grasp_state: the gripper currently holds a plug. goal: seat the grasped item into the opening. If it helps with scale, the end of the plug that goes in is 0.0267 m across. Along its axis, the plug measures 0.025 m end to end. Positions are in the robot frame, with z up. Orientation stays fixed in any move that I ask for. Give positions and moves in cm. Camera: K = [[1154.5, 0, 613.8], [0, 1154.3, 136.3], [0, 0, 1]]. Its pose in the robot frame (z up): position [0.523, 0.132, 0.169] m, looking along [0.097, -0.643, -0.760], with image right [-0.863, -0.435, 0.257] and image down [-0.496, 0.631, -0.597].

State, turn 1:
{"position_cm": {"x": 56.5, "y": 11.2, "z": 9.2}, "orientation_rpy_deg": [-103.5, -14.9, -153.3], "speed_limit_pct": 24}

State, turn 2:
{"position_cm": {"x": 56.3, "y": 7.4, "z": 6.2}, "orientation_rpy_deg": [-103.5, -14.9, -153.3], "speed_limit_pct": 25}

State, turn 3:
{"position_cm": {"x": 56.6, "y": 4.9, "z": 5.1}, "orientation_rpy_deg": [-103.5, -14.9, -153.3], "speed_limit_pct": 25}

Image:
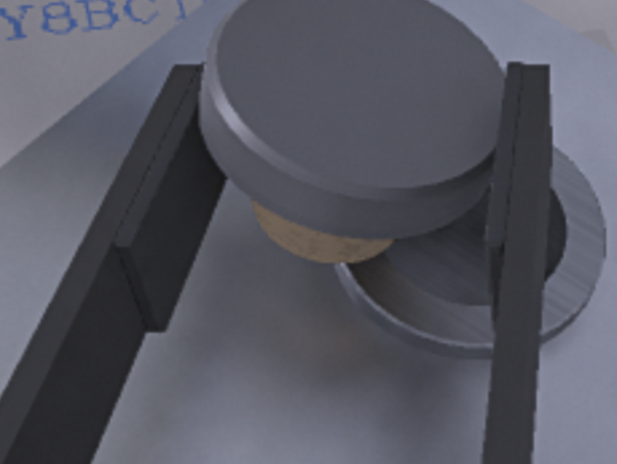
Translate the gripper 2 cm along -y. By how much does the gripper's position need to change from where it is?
{"x": 0.0, "y": -2.0, "z": 0.0}
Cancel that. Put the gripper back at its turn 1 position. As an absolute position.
{"x": 56.5, "y": 11.2, "z": 9.2}
